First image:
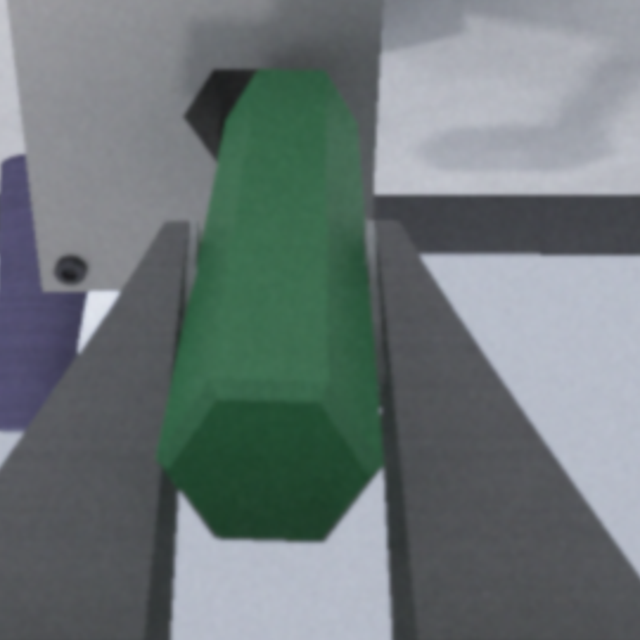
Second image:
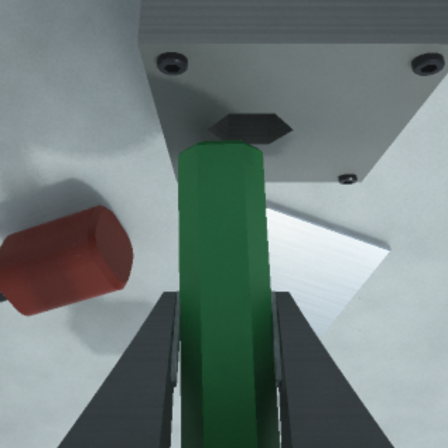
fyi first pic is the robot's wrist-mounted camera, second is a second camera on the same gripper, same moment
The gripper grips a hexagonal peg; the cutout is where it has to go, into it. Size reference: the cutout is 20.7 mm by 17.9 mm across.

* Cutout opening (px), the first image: [246, 116]
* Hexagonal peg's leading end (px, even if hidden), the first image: [291, 118]
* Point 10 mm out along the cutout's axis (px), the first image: [244, 154]
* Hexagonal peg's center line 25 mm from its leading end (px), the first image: [286, 207]
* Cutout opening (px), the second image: [250, 129]
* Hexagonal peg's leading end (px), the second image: [220, 149]
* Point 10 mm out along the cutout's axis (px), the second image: [251, 169]
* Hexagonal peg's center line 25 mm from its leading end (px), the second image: [224, 255]
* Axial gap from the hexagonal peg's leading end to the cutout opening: 4.0 mm
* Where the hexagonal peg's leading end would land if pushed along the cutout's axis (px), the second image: [220, 133]
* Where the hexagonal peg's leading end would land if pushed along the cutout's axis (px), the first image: [291, 104]

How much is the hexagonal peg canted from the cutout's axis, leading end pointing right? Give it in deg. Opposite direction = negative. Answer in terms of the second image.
-2

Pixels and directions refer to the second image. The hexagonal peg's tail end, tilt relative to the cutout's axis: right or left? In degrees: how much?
2° right

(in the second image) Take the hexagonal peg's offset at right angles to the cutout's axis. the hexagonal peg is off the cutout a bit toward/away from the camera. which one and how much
away, 2.2 mm

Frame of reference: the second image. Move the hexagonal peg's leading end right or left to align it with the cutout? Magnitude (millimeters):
7.2 mm right

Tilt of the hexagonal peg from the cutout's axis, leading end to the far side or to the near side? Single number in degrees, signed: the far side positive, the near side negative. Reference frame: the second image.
-7
